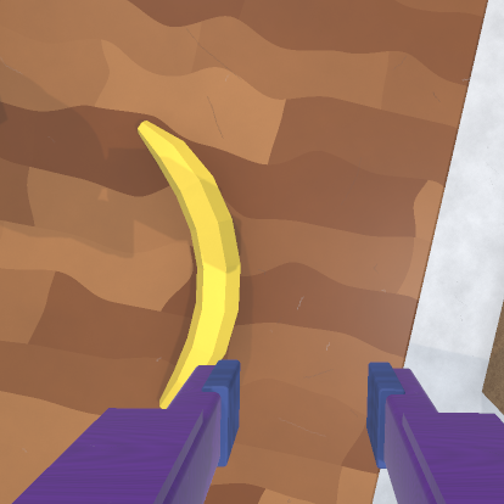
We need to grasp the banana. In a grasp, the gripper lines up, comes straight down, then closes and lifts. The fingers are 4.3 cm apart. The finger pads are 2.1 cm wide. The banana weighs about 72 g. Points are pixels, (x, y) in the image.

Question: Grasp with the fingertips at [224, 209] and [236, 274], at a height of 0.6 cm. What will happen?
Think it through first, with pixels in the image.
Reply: Way in: a finger hits the banana at [225, 280].
Answer: A finger hits the banana on the way in.
